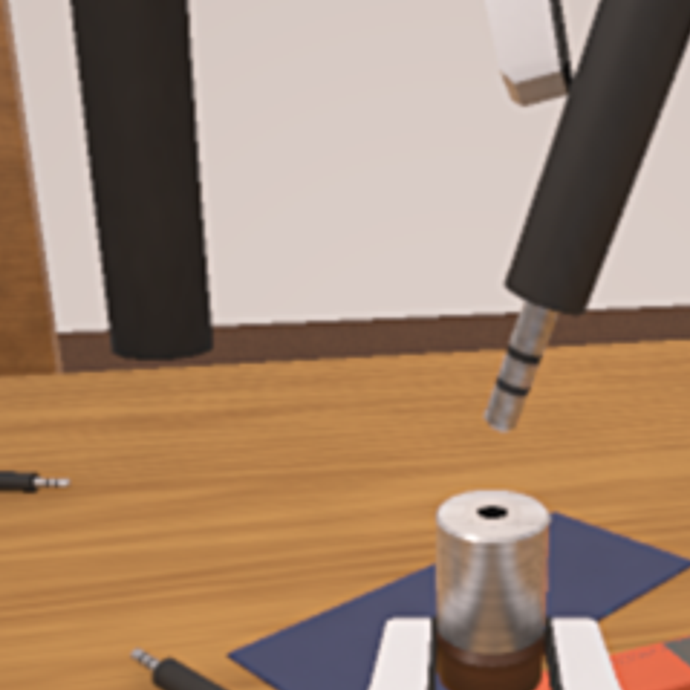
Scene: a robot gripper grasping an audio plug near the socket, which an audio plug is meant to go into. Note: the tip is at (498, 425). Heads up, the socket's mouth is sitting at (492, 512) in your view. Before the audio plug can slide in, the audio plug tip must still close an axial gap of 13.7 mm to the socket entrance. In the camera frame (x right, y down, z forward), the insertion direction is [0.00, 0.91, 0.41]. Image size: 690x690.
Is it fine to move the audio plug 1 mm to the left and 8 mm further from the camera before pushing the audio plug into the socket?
No. Swing the audio plug's rear end 18° to the left, pivoting on its tip. Then make that move, and slide it straight in.
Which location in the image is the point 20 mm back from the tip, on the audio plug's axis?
(566, 237)
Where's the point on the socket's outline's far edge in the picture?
(492, 505)
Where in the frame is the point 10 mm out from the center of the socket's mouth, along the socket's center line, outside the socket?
(493, 432)
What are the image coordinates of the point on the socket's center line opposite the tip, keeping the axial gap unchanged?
(494, 400)
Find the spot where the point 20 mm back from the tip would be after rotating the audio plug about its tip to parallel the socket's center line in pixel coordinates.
(501, 225)
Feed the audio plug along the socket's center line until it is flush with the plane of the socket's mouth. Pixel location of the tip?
(496, 544)
